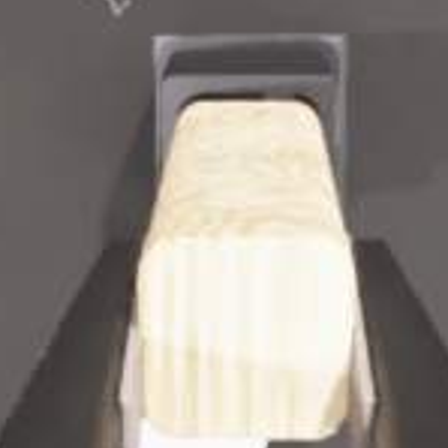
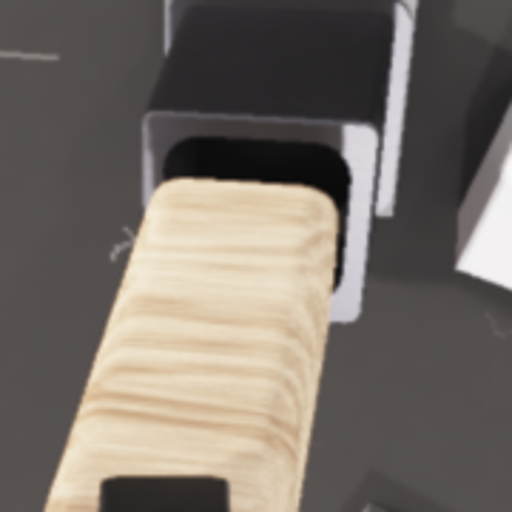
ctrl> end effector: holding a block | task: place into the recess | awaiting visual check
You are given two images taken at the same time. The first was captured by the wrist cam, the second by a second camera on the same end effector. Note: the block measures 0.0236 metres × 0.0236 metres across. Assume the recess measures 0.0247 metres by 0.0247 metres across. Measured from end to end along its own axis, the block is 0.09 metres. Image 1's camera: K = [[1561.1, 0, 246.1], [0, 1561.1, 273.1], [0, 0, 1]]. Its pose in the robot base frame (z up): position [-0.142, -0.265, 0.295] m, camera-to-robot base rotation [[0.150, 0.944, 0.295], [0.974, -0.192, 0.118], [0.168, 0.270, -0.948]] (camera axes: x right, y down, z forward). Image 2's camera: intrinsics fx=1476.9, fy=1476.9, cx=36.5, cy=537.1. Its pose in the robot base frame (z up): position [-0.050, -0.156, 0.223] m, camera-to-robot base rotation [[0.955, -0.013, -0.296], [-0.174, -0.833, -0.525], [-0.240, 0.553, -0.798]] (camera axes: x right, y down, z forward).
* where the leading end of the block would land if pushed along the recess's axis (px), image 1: [247, 160]
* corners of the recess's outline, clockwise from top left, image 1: [176, 92], [321, 92], [319, 232], [177, 232]
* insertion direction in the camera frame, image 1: [0.00, -0.27, 0.96]
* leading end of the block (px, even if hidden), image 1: [247, 172]
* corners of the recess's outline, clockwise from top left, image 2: [162, 133], [355, 144], [340, 306], [163, 292]
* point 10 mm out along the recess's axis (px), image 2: [244, 264]
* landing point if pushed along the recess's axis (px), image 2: [250, 223]
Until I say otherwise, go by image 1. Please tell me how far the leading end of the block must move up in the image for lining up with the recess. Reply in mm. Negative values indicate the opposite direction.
0
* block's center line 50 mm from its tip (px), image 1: [247, 249]
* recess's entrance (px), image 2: [254, 222]
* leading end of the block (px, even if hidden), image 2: [241, 261]
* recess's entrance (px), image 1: [248, 163]
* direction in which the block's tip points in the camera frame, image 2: [0.23, -0.69, 0.69]
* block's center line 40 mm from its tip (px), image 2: [191, 463]
